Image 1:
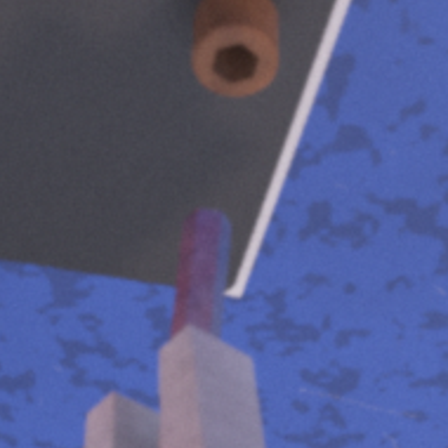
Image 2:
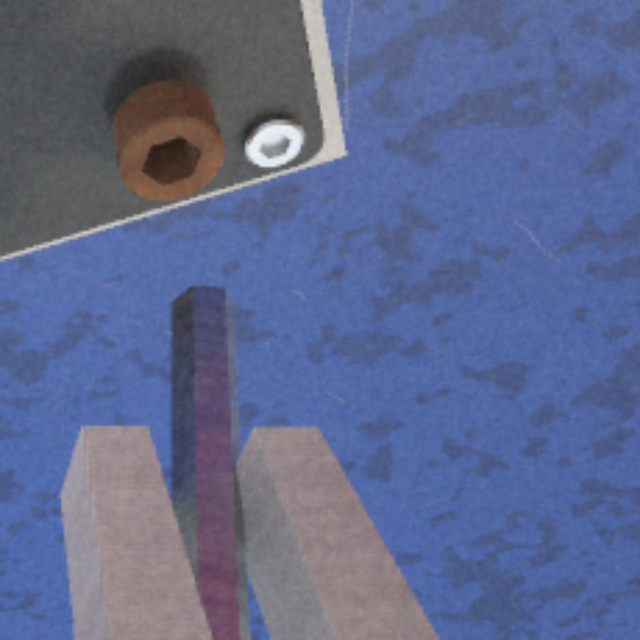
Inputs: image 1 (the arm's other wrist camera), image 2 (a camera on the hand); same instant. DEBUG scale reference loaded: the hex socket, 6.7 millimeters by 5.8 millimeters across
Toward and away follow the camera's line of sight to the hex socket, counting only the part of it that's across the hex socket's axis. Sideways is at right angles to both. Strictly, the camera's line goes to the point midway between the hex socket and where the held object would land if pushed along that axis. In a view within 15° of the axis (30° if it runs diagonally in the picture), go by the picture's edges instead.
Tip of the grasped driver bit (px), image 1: (207, 220)
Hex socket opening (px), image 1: (235, 63)
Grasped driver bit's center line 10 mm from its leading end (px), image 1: (200, 291)
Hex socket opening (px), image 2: (171, 161)
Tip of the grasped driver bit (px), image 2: (202, 303)
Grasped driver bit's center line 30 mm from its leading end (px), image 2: (208, 550)
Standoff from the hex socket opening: 27.8 mm
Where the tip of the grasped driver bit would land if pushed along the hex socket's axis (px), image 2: (164, 140)
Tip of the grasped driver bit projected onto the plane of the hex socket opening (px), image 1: (212, 60)
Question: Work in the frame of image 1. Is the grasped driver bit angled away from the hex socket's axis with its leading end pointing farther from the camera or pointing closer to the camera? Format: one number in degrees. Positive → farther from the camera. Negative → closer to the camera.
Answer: -6
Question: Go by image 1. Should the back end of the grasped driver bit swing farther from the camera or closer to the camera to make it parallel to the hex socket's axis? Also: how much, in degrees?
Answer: Closer, 6°
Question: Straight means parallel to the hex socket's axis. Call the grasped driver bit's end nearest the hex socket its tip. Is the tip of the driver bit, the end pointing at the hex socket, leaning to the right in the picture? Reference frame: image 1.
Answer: Yes
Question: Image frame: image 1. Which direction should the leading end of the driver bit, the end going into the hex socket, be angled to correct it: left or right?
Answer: left
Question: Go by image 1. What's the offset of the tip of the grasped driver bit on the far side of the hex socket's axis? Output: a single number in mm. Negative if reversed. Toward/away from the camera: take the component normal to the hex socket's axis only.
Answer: -0.5
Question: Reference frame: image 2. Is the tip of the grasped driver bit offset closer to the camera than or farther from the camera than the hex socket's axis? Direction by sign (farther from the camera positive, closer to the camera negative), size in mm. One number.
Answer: -3.0
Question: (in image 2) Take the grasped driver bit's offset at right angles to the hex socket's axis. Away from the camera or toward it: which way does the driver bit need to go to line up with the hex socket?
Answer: away
